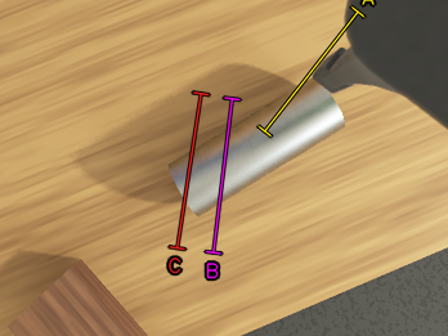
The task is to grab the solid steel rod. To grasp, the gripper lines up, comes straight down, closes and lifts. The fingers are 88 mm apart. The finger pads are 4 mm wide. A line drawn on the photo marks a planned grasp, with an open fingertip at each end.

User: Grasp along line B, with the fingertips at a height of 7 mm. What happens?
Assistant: It swings in the fingers, since they grip too far from its center of mass.
